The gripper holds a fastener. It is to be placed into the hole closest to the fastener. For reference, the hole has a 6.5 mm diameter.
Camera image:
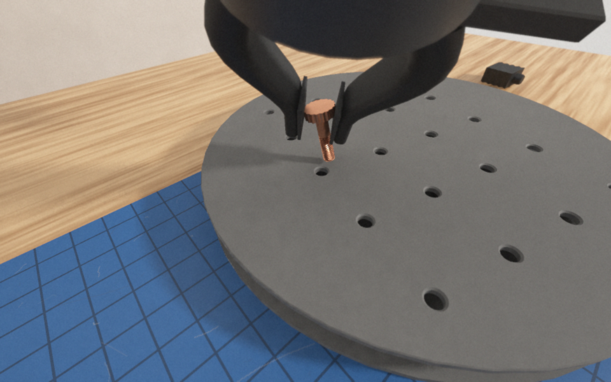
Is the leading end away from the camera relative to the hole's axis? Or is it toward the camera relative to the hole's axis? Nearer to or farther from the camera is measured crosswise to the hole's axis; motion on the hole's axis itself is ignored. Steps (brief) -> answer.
Leading end at [329, 158], hole at [321, 170]
Gap along the axis ≈ 2.3 mm
Pushed straight in, it lands at [329, 162]
Its miss has a component of 9.1 px away from the camera
Scale that way ≈ 1.21 px/mm
Offset = 9.1 / 1.21 = 7.5 mm
Answer: Away

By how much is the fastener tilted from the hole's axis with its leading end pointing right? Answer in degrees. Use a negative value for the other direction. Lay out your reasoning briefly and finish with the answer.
Leading end at [329, 158]
20 mm back along its center line: [322, 123]
If it were straight, that would be at [331, 122]
The difference has a component of 8.8 px left
At about 2.18 px/mm, that's 8.8 / 2.18 = 4.0 mm
Its upper end leans asin(4.0 / 20) = 12° that way, so its leading end points right
Answer: 12

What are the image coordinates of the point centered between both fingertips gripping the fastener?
[317, 127]

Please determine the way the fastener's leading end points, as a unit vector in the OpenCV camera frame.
[0.23, 0.72, 0.66]
